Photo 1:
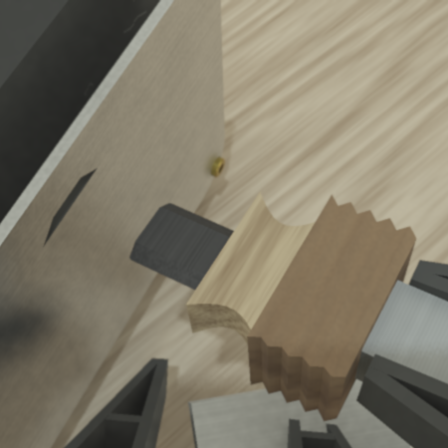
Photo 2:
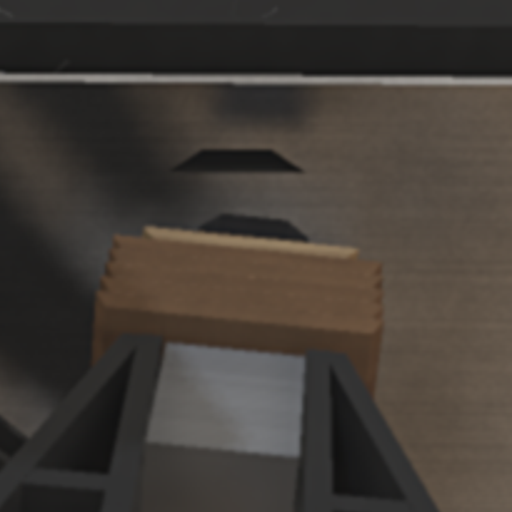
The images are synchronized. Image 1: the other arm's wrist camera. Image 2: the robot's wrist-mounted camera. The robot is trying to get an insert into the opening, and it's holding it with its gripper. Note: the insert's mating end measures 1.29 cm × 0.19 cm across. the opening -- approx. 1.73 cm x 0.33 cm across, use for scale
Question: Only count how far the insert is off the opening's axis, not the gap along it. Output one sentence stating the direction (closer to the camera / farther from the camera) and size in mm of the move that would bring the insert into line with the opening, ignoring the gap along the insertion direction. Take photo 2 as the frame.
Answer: Move it 1.0 mm closer to the camera.
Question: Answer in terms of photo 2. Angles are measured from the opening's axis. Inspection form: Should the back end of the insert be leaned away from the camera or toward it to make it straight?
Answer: The back end should be leaned 5° away from the camera.
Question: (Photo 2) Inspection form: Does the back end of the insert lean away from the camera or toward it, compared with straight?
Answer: The back end leans 5° toward the camera.
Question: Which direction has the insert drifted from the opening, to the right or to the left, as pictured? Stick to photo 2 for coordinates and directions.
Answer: It has drifted to the right.
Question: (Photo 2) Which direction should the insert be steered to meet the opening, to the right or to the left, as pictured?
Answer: It should be steered to the left.
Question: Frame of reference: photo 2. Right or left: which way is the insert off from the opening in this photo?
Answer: It's off to the right.
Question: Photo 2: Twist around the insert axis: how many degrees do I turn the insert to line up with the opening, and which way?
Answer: 5°, counterclockwise
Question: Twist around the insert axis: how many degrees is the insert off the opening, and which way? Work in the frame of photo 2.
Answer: 5°, clockwise
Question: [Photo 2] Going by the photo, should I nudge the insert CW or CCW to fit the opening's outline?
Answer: Nudge it 5° CCW.
